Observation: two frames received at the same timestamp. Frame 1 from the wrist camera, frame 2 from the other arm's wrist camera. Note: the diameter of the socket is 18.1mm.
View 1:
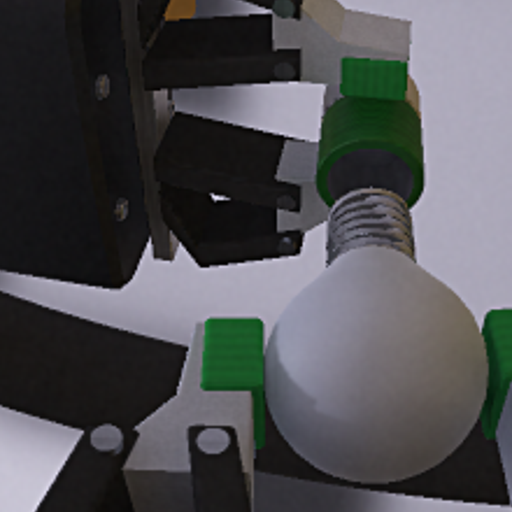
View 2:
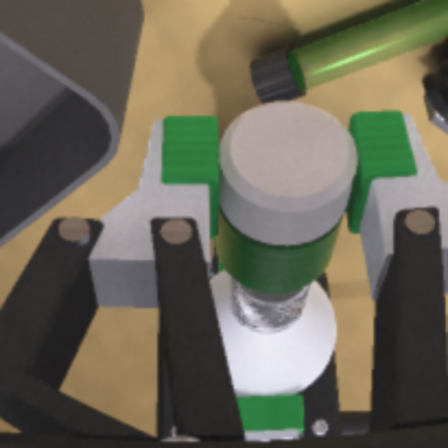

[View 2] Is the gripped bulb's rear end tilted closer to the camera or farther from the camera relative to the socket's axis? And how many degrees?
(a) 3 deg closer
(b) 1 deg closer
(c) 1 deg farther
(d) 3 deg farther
d
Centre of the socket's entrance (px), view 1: (370, 182)
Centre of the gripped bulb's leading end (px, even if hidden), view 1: (369, 218)
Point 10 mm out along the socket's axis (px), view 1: (369, 214)
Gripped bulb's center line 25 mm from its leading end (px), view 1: (373, 312)
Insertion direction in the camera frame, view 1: [0.10, -0.52, 0.85]
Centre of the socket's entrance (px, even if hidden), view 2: (274, 242)
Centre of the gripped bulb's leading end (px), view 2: (272, 269)
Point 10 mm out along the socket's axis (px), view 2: (270, 265)
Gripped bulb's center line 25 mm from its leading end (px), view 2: (264, 312)
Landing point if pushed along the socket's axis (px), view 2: (277, 243)
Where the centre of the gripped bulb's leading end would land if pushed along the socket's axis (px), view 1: (370, 181)
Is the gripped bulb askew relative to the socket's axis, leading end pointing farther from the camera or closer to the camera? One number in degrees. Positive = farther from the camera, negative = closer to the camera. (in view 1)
0
